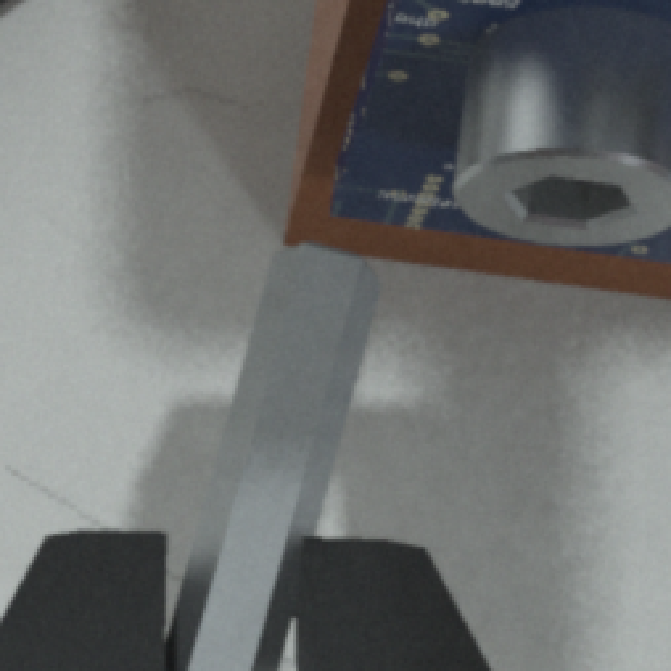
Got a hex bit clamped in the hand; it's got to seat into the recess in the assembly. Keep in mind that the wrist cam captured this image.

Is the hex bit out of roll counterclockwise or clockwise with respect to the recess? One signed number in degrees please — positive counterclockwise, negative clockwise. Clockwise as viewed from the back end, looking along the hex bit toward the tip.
0
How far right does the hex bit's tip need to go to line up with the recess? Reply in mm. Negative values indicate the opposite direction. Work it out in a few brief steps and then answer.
Tip at [329, 262], recess at [569, 203]
Gap along the axis ≈ 7.4 mm
Pushed straight in, it lands at [343, 153]
Its miss has a component of 230.5 px left
Scale that way ≈ 15.45 px/mm
Offset = 230.5 / 15.45 = 14.9 mm
Answer: +14.9
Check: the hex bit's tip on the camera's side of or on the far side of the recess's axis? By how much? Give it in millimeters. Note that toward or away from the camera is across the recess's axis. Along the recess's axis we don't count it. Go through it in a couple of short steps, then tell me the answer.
Tip at [329, 262], recess at [569, 203]
Gap along the axis ≈ 7.4 mm
Pushed straight in, it lands at [343, 153]
Its miss has a component of 32.7 px towards the camera
Scale that way ≈ 6.33 px/mm
Offset = 32.7 / 6.33 = 5.2 mm
Answer: camera's side, 5.2 mm
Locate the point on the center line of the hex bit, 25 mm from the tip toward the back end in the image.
[227, 634]
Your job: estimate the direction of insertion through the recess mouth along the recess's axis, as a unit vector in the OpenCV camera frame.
[0.14, -0.98, 0.12]
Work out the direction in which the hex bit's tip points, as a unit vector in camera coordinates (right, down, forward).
[0.27, -0.96, 0.12]
